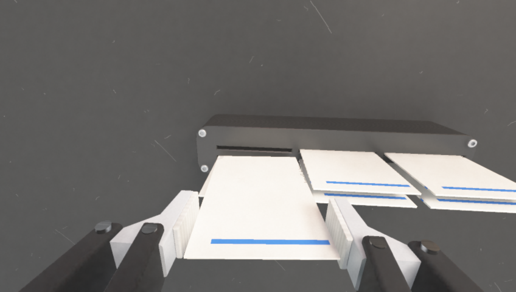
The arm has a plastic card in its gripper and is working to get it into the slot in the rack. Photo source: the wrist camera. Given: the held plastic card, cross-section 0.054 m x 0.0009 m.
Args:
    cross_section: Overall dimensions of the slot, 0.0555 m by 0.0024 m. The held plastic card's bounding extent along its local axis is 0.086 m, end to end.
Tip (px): (256, 157)
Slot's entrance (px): (253, 149)
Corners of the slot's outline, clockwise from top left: (216, 146), (291, 149), (291, 152), (216, 149)
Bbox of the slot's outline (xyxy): [216, 146, 291, 152]
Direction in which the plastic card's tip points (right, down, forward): [-0.01, -0.35, 0.94]
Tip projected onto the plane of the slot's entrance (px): (257, 151)

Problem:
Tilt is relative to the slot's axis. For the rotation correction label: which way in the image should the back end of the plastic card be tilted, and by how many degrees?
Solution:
Left, 3.9°

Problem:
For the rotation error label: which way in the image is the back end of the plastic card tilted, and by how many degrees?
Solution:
Right, 3.9°

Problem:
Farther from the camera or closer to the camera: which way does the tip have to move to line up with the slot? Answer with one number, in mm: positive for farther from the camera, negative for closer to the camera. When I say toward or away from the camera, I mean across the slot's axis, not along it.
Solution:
-1.6

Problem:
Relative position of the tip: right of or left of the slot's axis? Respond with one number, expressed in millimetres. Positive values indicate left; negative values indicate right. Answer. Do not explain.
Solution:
-2.9

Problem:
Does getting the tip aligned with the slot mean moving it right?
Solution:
No
